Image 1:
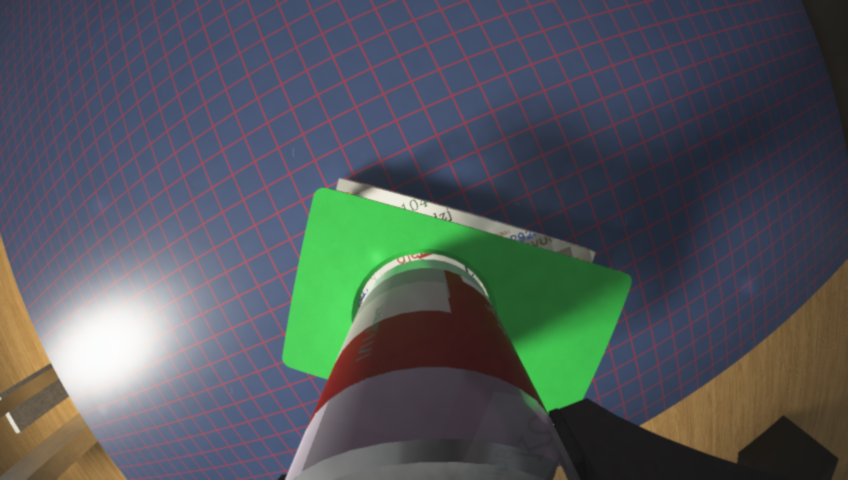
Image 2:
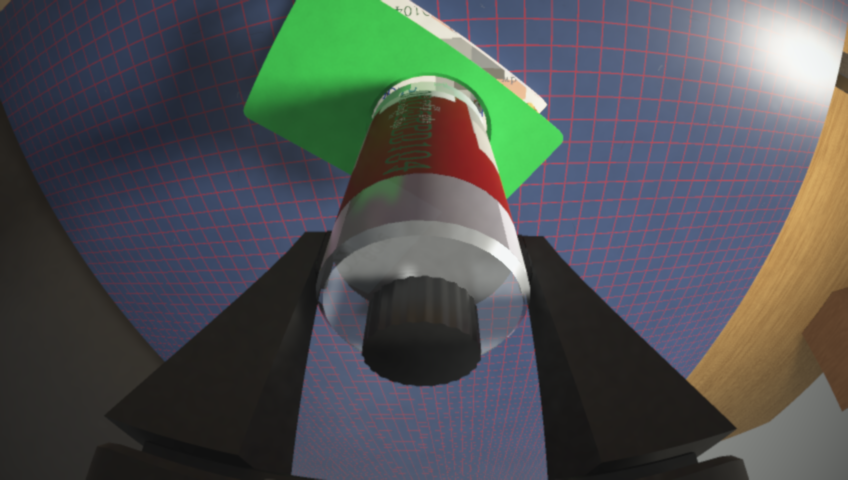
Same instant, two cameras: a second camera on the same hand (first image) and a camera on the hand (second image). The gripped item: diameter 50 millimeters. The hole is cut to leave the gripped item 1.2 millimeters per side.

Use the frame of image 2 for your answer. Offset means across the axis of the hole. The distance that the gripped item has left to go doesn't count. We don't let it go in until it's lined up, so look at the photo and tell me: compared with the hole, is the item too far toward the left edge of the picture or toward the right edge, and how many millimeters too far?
Toward the left edge, 0.7 mm

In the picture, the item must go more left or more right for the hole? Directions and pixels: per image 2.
More right
